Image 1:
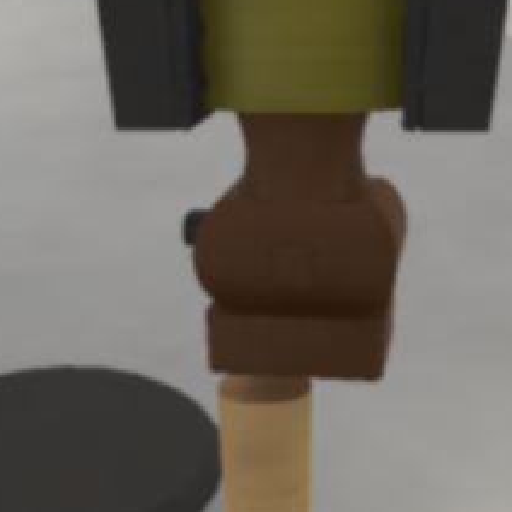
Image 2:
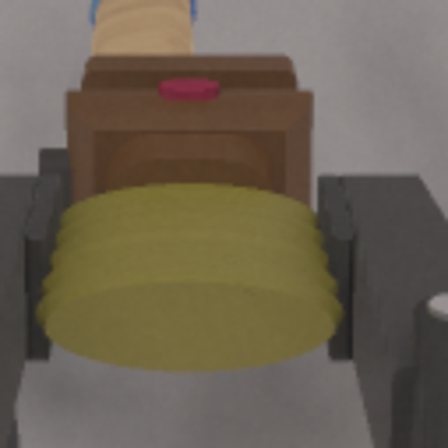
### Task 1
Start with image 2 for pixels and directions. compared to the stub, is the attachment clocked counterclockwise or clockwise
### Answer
clockwise
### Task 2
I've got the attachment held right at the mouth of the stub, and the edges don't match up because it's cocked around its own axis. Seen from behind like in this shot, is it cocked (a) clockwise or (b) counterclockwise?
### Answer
a
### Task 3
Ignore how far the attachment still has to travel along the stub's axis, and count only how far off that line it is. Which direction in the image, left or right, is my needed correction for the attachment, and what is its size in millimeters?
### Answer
Left, 5.4 mm
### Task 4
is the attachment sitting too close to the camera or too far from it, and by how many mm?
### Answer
too close to the camera, 1.1 mm
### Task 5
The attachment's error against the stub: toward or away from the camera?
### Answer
Toward
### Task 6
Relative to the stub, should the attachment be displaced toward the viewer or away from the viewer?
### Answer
Away from the viewer
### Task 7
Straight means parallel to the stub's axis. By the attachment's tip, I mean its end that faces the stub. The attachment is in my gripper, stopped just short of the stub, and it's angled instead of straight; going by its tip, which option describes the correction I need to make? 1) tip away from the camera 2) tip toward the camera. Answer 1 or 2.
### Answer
2
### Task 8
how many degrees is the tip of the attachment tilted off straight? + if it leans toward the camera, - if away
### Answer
-6°
